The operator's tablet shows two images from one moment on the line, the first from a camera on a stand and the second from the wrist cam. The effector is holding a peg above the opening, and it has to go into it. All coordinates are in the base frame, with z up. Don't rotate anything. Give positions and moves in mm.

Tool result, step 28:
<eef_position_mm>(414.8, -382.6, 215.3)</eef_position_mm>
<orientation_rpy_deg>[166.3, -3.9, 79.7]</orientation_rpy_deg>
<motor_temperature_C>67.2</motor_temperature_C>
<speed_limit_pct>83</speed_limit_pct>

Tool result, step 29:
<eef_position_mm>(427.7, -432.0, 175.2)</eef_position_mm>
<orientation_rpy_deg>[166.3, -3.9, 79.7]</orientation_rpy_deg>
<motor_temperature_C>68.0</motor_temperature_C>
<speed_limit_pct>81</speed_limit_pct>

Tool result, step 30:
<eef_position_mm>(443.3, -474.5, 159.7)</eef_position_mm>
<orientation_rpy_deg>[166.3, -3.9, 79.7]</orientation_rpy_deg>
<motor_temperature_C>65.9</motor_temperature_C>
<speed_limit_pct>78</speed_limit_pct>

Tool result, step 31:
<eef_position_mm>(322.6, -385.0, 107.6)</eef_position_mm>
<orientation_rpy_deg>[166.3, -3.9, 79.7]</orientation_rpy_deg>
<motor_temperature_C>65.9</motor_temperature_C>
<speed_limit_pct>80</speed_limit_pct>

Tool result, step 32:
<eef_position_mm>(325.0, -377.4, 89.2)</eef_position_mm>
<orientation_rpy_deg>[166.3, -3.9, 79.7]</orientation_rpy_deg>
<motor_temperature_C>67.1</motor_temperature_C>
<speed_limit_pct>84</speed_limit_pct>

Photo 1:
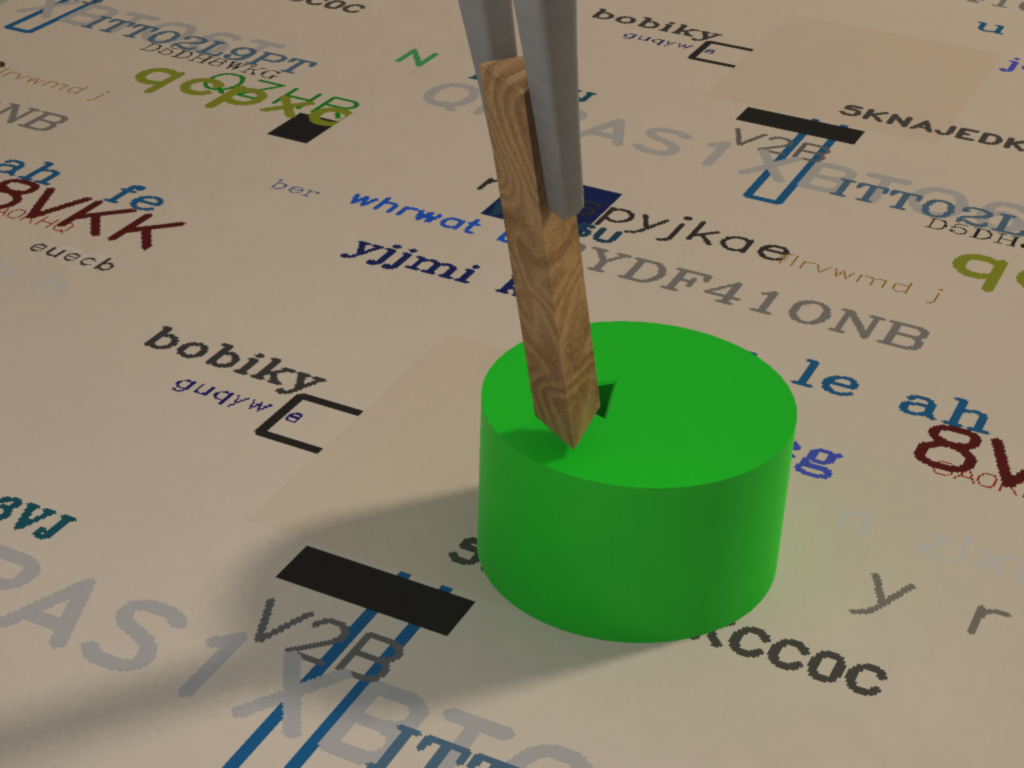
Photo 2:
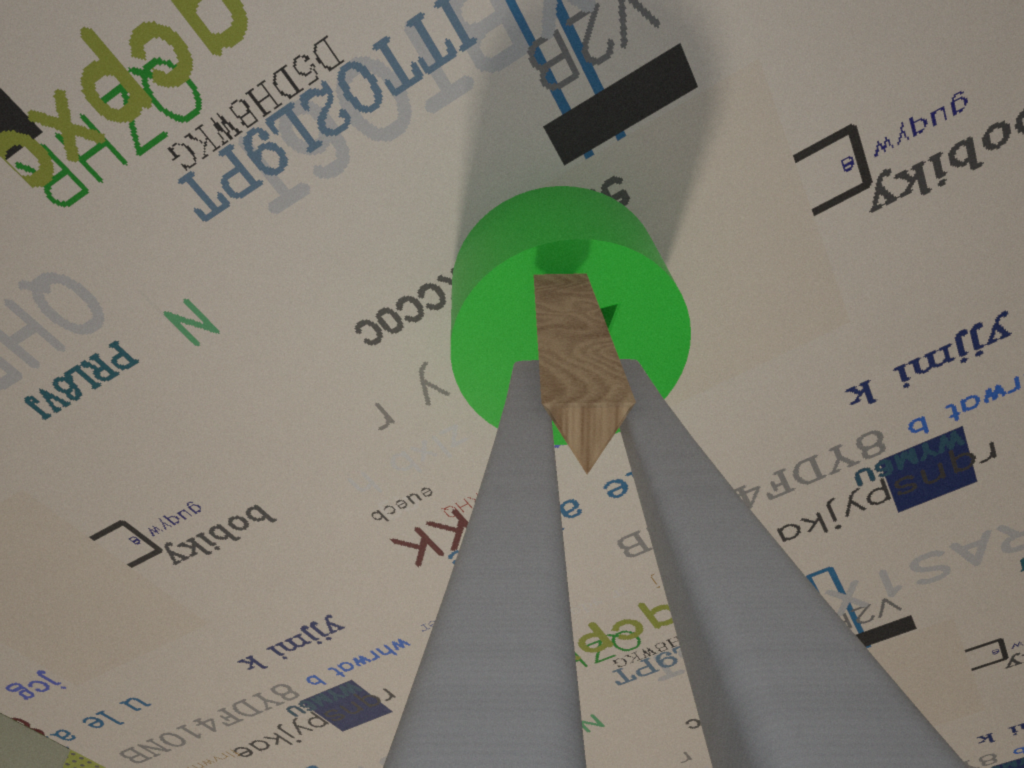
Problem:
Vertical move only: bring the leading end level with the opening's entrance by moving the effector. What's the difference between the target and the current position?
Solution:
(0.0, 0.0, -2.1)
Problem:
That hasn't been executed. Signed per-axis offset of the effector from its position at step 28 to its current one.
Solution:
(-89.8, 5.2, -126.1)
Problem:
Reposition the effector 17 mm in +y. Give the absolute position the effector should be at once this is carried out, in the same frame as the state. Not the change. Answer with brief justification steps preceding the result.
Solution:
Now at (325.0, -377.4, 89.2)
Move by (0.0, 17.0, 0.0)
x: 325.0 + 0.0 = 325.0
y: -377.4 + 17.0 = -360.4
z: 89.2 + 0.0 = 89.2
=> (325.0, -360.4, 89.2)
